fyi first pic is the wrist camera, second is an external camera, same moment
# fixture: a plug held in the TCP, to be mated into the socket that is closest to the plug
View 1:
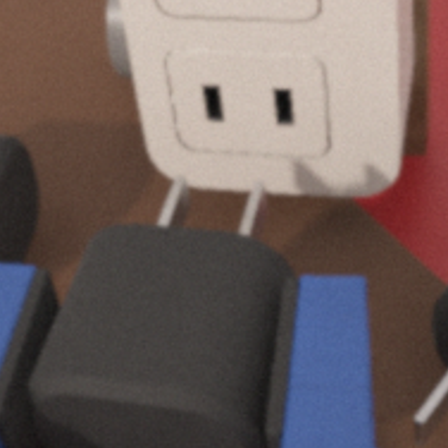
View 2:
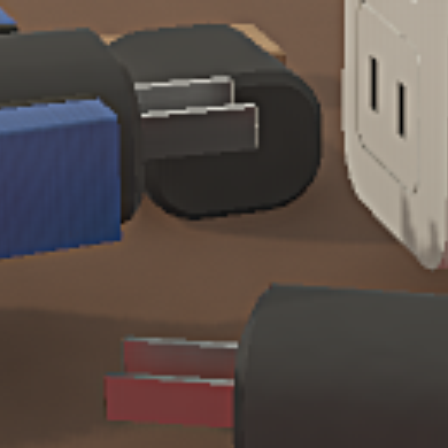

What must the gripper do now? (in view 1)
It's lined up and straight, so guide it straight in.

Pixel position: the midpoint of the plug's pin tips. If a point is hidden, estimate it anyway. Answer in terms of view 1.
(222, 191)

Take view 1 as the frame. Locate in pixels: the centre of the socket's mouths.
(248, 105)

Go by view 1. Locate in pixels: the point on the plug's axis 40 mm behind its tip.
(158, 391)

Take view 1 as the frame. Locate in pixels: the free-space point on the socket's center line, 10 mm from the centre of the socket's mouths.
(236, 141)

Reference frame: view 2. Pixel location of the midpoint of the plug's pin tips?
(244, 112)

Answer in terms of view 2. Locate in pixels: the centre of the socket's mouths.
(387, 97)

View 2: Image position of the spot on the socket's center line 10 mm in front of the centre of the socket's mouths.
(323, 103)

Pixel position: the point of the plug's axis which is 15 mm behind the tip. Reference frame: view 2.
(144, 121)

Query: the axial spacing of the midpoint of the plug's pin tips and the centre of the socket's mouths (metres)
0.022 m

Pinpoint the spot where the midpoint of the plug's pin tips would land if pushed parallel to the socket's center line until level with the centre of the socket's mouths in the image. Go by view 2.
(388, 99)

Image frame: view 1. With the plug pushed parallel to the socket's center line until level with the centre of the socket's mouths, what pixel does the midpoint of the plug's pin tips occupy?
(250, 106)

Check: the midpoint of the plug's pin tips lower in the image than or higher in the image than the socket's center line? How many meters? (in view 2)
0.000 m
